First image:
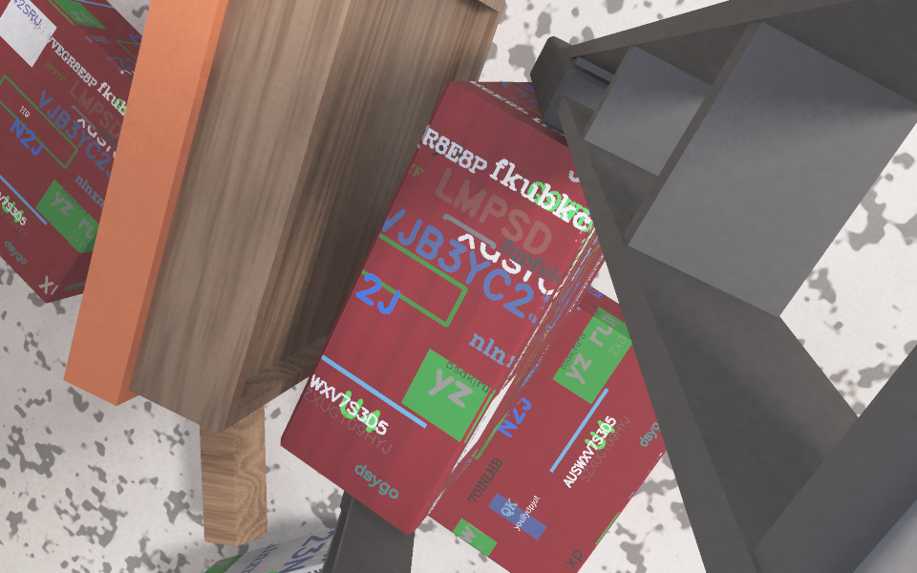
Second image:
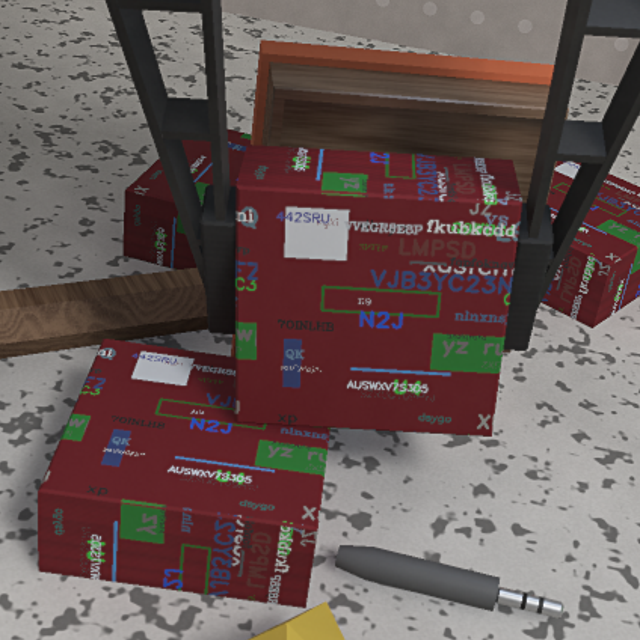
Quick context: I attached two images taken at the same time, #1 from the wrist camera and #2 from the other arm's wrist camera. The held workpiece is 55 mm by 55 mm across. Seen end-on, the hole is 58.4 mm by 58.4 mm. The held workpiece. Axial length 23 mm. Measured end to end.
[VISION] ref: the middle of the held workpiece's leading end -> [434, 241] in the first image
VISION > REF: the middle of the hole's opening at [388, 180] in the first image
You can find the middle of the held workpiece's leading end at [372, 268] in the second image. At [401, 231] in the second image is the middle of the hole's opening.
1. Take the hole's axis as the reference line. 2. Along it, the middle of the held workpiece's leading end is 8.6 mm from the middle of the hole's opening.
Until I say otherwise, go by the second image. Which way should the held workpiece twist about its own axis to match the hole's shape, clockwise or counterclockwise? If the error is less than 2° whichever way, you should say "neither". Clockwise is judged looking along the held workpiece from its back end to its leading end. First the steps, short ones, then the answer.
Across its leading end, its midline runs from [249, 261] to [495, 275]
Matched to the hole, that would run from [249, 253] to [493, 284]
So it's rolled about 4° counterclockwise
Final answer: Clockwise

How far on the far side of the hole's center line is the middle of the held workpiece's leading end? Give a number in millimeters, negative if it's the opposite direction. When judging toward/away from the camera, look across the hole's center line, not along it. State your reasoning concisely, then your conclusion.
The second image: leading end at [372, 268], hole at [401, 231]
The first image: leading end at [434, 241], hole at [388, 180]
Let g be the gap along the axis, d the offset away from the second image's camera, and s the offset to the right in the second image
s ≈ -8.5 mm
In the second image it looks 6.0 mm out along the axis: 0.51 g + 0.86 d + 0.03 s = 6.0
In the first image it looks 10.2 mm out along the axis: 0.95 g + 0.26 d - 0.16 s = 10.2
Solving: g = 8.7 mm, d = 2.1 mm
Final answer: 2.1

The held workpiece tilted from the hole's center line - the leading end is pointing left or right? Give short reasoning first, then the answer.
Leading end at [372, 268]
20 mm back along its center line: [371, 313]
If it were straight, that would be at [384, 318]
The difference has a component of 11.5 px left
At about 4.89 px/mm, that's 11.5 / 4.89 = 2.4 mm
Its back end leans asin(2.4 / 20) = 7° that way, so its leading end points right
Final answer: Right

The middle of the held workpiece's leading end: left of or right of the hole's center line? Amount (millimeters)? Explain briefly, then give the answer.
Leading end at [372, 268], hole at [401, 231]
Gap along the axis ≈ 8.6 mm
Pushed straight in, it lands at [367, 249]
Its miss has a component of 38.2 px left
Scale that way ≈ 4.48 px/mm
Offset = 38.2 / 4.48 = 8.5 mm
Final answer: Left, 8.5 mm
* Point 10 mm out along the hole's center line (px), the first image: [448, 204]
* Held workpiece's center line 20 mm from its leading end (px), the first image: [543, 308]
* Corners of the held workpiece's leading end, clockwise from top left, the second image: [250, 146], [509, 161], [482, 379], [248, 366]
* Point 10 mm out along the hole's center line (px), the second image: [408, 253]
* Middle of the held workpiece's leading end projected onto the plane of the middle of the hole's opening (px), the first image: [385, 220]
